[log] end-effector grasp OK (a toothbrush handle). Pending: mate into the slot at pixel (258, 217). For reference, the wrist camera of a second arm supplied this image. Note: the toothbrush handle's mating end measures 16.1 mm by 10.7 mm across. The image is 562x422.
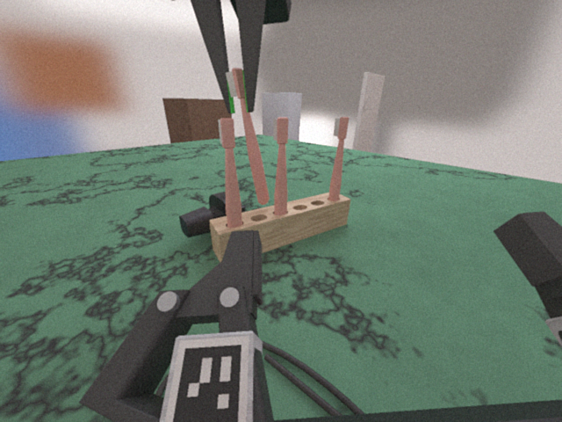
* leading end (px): [264, 203]
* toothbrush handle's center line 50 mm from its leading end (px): [256, 163]
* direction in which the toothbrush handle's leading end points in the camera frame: [0.15, 0.89, 0.44]
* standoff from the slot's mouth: 9.1 mm
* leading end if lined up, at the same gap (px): [258, 210]
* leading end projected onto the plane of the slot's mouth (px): [264, 209]
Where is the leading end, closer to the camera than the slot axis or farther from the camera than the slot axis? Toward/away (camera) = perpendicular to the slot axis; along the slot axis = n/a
farther
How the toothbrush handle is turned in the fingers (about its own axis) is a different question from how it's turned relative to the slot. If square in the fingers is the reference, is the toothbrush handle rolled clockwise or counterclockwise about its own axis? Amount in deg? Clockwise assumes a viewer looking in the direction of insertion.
Can't tell exactly from this view: somewhere between 46° clockwise and 10° clockwise. I'd look again from closer, or from another side.
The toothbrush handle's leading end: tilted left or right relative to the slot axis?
right
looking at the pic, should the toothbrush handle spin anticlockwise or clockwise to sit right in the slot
clockwise
